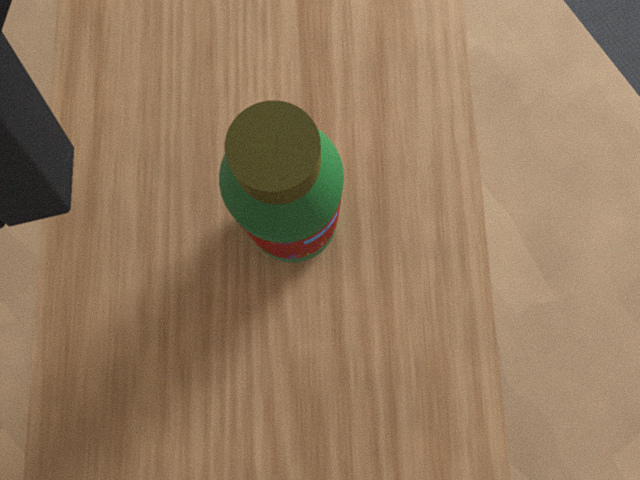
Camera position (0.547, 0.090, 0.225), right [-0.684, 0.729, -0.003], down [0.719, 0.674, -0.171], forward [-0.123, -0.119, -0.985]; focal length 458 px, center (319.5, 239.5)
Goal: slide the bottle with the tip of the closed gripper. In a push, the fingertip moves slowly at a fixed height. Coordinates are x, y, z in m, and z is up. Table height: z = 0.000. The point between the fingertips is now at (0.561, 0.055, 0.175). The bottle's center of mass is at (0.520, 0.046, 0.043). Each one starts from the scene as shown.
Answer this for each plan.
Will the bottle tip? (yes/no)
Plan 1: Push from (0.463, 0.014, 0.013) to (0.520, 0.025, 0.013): no
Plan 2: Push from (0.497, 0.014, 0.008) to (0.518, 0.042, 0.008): no
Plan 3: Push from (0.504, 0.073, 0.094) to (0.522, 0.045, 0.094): yes
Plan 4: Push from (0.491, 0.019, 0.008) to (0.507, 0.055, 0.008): no
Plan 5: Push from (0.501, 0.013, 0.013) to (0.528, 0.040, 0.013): no
